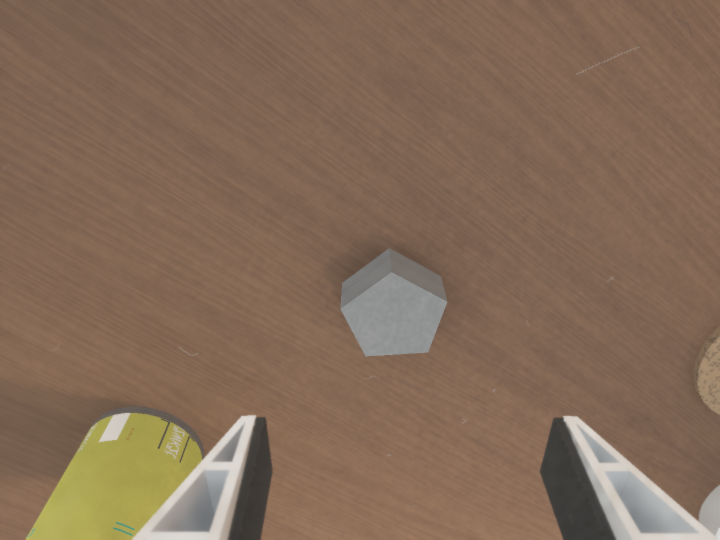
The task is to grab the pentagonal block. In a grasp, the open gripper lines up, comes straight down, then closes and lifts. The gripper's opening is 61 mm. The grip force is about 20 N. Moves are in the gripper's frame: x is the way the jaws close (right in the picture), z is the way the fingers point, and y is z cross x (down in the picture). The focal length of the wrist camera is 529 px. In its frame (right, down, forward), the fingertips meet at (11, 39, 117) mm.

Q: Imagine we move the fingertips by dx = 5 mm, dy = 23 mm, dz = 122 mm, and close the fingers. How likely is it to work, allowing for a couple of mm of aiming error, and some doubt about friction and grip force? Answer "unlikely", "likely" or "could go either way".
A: unlikely
